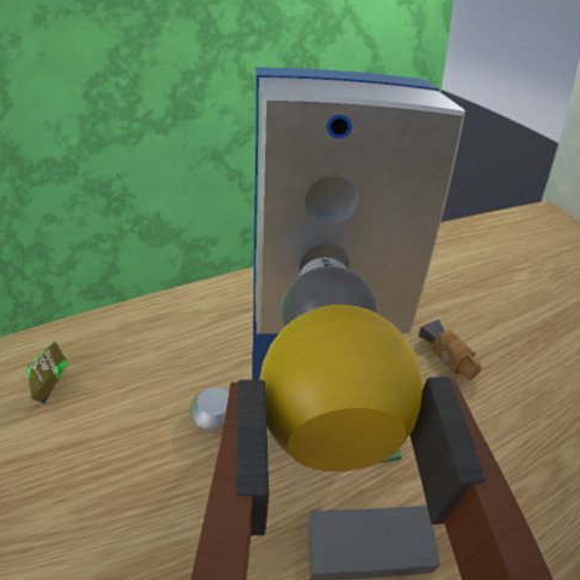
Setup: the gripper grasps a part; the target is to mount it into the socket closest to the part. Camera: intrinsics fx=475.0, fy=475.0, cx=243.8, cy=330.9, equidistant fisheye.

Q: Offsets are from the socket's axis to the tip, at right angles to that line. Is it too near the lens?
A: No

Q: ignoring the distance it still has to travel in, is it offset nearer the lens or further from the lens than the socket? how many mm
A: further from the lens, 1.5 mm

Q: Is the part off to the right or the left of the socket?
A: It's off to the left.

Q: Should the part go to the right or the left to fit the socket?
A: It should go to the right.

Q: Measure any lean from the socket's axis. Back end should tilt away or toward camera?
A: toward

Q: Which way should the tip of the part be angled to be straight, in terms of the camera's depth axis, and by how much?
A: Away from the camera, 2°

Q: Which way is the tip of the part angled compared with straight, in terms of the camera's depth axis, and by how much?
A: Toward the camera, 2°

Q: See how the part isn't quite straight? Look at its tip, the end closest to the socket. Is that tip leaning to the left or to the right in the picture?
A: Right

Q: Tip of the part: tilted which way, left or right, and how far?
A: 2° to the right

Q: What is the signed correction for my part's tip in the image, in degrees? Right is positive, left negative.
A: -2°
